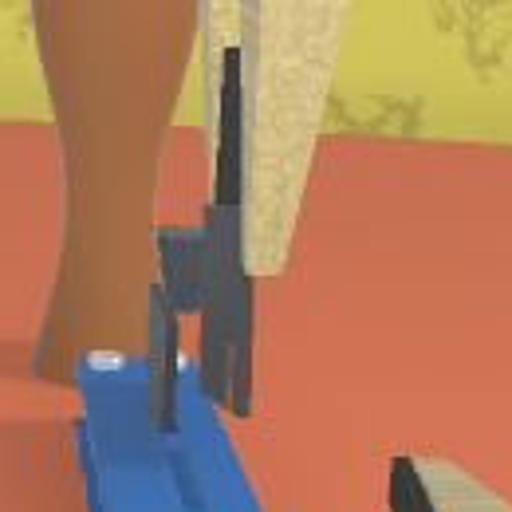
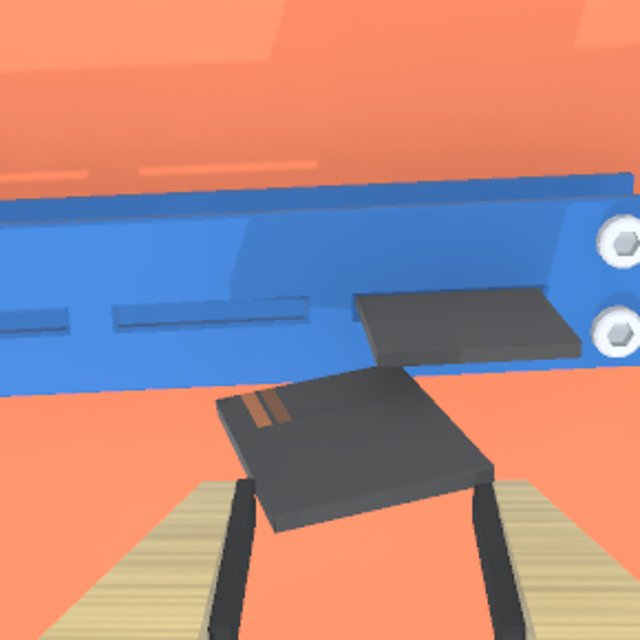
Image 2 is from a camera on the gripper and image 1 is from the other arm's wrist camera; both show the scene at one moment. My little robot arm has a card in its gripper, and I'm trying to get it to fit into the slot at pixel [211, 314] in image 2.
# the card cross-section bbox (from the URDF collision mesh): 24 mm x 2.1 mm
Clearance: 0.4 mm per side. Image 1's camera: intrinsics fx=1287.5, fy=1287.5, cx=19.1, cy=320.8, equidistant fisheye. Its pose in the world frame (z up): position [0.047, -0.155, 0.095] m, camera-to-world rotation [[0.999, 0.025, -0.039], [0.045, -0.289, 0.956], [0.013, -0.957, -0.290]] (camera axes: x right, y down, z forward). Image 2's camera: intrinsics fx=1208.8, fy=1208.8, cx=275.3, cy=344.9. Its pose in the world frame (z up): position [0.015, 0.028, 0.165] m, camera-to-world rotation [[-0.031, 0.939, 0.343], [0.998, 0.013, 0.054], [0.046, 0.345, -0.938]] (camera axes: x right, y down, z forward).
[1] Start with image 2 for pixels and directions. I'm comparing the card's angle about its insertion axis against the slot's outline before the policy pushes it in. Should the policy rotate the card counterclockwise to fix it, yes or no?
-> No.
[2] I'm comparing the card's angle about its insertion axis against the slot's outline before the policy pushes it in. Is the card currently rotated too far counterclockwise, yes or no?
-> Yes.
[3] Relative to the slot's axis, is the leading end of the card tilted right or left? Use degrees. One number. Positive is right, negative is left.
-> -11
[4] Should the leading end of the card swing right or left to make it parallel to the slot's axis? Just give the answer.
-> right
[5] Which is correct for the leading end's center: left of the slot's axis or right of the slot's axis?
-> right
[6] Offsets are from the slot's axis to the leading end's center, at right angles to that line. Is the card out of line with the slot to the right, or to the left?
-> right
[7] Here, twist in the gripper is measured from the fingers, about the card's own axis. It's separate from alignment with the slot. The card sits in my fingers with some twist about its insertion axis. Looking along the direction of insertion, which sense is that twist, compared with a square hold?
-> Counterclockwise
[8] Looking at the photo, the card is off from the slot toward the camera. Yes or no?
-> No
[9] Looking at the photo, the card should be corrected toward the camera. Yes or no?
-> Yes
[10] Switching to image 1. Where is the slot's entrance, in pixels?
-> [183, 476]
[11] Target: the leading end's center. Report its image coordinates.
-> [222, 404]
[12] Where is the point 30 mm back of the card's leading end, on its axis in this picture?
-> [227, 219]
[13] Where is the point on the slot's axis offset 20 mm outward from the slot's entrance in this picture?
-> [190, 354]
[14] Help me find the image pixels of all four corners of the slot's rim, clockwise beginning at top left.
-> [164, 446], [181, 446], [204, 510], [185, 510]
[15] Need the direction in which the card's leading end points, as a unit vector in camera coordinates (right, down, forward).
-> [-0.01, 0.99, 0.11]
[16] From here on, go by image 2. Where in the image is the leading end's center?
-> [307, 387]
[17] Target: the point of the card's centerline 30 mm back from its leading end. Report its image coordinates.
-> [380, 491]
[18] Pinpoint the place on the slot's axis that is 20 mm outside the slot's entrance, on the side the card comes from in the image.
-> [210, 370]
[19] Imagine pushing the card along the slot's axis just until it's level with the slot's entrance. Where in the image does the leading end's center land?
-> [303, 365]
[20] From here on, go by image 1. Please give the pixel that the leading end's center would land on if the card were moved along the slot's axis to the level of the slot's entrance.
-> [219, 447]
